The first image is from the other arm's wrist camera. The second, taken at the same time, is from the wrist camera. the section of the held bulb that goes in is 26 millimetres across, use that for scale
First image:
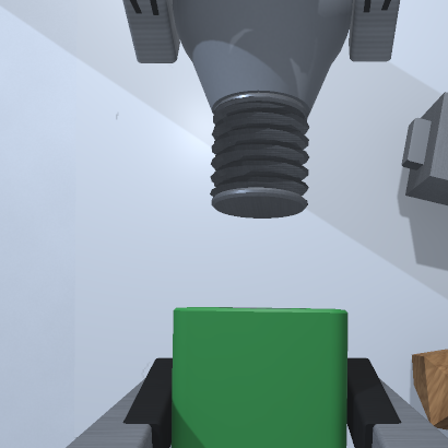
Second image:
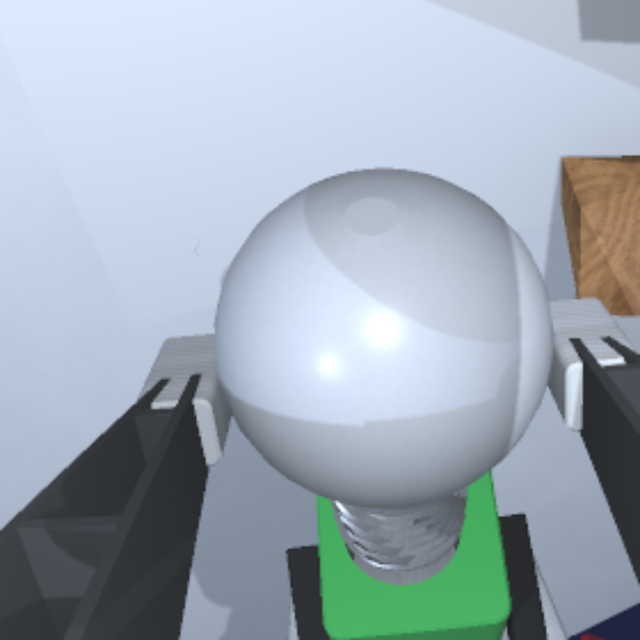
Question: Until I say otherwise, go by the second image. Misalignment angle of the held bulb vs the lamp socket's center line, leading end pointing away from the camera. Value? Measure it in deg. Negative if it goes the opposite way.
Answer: -5
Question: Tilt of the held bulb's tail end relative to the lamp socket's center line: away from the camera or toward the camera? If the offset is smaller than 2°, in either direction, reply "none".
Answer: away
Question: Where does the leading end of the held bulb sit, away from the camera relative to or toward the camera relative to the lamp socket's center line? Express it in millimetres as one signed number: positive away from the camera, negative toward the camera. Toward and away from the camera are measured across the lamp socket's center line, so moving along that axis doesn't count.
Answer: -7
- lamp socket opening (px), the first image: (258, 308)
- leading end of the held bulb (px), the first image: (259, 208)
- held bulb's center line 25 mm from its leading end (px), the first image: (260, 115)
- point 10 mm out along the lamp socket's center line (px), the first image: (259, 271)
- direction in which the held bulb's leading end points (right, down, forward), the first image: [-0.02, 0.99, -0.11]
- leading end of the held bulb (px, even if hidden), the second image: (401, 514)
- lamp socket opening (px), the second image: (402, 529)
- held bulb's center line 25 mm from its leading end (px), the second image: (394, 449)
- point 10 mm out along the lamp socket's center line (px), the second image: (400, 513)
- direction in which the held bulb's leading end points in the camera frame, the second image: [0.04, 0.64, 0.77]
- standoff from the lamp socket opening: 26 mm
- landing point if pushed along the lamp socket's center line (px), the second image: (405, 557)
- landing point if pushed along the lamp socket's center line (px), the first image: (257, 308)
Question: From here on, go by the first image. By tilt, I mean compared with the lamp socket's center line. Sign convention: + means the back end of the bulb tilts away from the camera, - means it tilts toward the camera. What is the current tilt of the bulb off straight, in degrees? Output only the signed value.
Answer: +5
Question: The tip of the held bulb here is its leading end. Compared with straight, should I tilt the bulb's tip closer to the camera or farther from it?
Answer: Farther from the camera.
